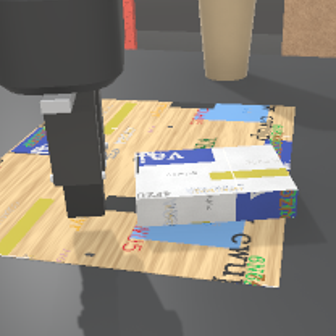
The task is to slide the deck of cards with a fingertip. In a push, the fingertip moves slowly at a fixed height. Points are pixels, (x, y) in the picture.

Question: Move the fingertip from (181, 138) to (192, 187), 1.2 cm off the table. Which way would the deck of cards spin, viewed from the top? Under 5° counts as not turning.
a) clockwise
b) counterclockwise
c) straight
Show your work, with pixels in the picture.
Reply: In the picture, it goes mostly down.
The center of mass is at (209, 182).
The push's line passes left of the center of mass.
Pushing down, left of the center of mass, turns it counterclockwise.
Answer: b
